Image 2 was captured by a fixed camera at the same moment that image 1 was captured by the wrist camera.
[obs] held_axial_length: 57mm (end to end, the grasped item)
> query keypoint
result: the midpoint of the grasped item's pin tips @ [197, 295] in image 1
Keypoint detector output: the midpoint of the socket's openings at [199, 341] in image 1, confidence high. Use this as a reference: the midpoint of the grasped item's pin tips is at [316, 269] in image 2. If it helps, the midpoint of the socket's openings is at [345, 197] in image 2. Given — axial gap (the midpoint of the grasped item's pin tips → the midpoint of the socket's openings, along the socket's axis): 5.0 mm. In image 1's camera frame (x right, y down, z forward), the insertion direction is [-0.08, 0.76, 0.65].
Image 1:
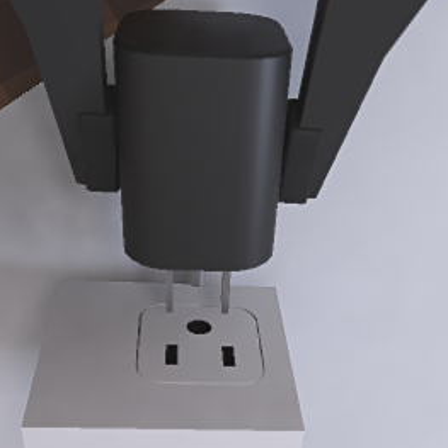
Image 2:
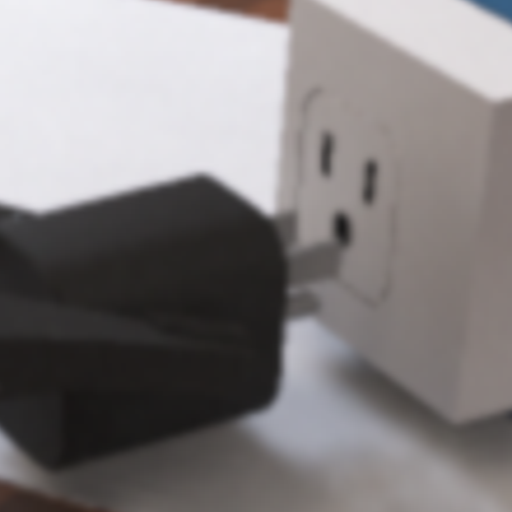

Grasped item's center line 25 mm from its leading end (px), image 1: [199, 195]
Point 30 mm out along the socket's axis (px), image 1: [206, 221]
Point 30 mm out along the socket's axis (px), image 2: [188, 230]
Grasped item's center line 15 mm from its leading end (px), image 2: [240, 290]
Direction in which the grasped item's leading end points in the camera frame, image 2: [0.88, -0.28, 0.39]
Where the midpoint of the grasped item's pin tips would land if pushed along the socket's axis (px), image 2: [341, 264]
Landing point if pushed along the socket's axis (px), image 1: [196, 313]
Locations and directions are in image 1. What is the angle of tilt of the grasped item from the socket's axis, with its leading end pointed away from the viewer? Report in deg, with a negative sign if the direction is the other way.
-1
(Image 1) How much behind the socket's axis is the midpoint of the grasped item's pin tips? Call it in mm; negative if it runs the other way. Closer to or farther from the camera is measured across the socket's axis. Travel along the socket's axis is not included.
12
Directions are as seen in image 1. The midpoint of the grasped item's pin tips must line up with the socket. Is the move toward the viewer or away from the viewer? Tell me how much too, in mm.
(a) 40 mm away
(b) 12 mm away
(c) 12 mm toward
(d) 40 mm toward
c
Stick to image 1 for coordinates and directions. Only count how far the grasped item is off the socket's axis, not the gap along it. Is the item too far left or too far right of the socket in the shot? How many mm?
Left, 1 mm
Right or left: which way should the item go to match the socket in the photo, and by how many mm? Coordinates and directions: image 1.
Right, 1 mm
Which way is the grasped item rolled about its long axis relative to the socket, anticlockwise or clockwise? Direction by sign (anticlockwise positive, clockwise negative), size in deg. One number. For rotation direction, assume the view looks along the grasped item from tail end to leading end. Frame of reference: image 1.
-1
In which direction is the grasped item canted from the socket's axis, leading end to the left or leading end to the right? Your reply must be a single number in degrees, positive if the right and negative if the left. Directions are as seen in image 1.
1
